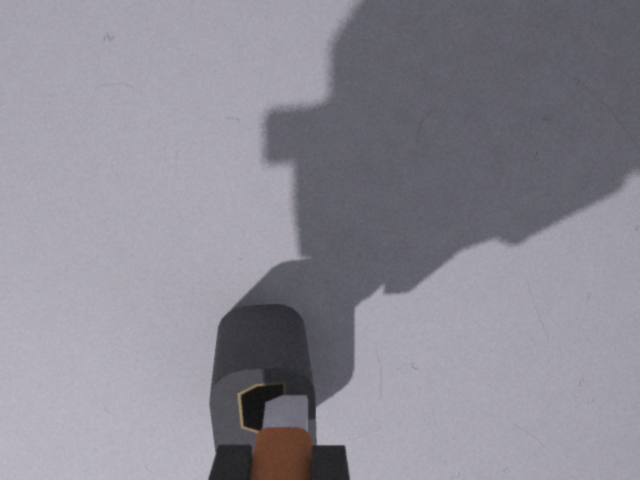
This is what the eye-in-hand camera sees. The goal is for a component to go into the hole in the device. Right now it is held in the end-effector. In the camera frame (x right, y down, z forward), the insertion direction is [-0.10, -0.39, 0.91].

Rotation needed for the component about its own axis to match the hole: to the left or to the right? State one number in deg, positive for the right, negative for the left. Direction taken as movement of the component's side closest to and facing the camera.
-2
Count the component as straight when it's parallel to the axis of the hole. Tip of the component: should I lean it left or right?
Left.
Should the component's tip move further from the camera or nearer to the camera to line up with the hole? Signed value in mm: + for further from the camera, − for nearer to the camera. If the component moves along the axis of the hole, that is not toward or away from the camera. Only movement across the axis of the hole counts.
0.6
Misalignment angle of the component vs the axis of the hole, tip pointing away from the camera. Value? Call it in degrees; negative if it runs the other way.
-1
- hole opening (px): (263, 408)
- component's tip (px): (286, 417)
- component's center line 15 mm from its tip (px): (284, 459)
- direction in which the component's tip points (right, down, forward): [0.00, -0.41, 0.91]
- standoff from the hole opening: 4.8 mm
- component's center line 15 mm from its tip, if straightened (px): (289, 458)
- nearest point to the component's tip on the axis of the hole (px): (263, 420)
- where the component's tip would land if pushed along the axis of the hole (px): (286, 405)
